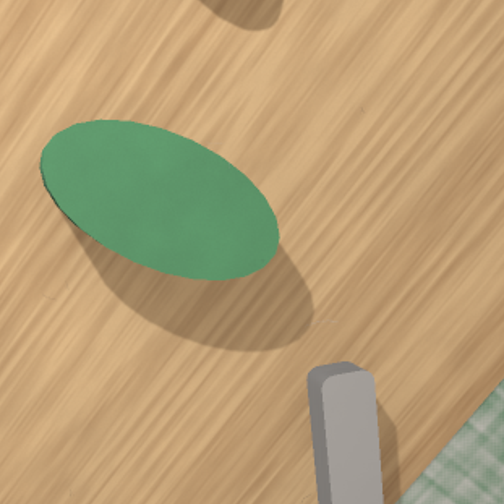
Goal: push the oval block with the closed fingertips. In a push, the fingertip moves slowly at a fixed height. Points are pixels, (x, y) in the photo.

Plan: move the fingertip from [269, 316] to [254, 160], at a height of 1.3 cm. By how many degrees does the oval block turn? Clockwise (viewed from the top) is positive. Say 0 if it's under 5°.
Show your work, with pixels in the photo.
In the photo, it goes mostly up.
The center of mass is at [157, 201].
The push's line passes right of the center of mass.
Pushing up, right of the center of mass, turns it counterclockwise.
Answer: -39
